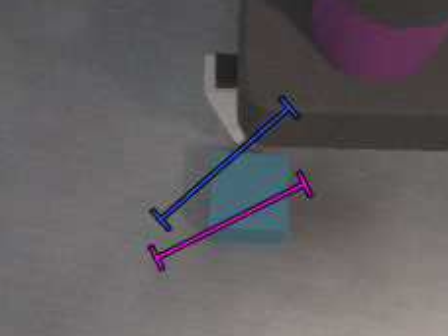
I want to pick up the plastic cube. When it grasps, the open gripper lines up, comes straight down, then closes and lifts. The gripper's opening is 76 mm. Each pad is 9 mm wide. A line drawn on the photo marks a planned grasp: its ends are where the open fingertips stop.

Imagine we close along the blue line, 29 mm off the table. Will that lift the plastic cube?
No.
